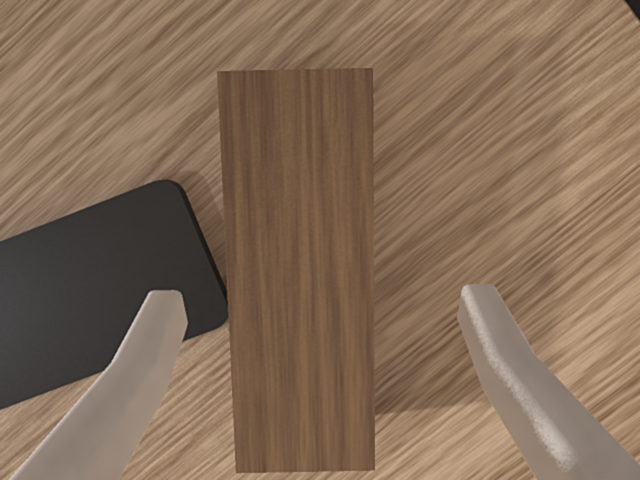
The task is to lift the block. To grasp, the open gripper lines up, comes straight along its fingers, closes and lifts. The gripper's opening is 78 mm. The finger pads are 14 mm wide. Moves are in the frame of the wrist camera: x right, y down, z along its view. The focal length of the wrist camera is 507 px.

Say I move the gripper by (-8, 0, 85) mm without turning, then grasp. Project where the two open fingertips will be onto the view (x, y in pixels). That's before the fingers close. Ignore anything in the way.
(216, 283) and (388, 279)

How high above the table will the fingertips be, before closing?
30 mm

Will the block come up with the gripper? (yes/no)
yes

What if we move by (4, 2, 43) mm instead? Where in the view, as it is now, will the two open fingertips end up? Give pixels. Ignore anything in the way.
(226, 297) and (437, 293)

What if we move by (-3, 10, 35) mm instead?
(202, 324) and (422, 319)

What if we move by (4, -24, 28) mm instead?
(219, 226) and (448, 221)

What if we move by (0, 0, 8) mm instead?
(190, 304) and (451, 299)

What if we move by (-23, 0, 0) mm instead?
(103, 309) and (378, 303)

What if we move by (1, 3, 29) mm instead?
(211, 305) and (439, 301)
